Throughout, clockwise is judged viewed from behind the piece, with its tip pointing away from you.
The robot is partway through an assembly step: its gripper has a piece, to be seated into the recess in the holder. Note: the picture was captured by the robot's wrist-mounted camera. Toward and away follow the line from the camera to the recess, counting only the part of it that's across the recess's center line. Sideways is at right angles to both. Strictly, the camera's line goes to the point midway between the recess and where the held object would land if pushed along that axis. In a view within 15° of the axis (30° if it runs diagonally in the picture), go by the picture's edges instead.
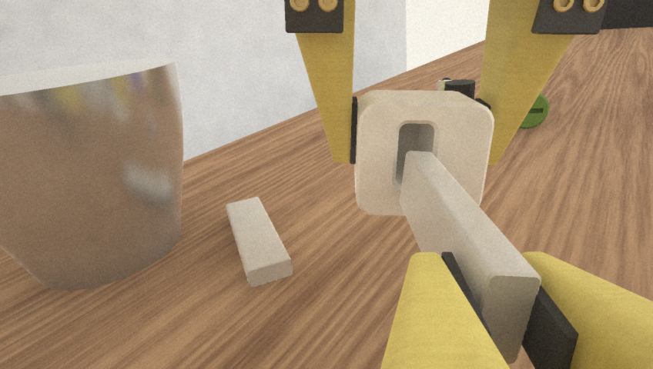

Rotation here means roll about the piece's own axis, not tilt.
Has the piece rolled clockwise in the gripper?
Yes
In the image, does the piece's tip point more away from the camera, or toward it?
Away
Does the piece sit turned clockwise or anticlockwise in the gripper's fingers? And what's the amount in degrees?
5° clockwise
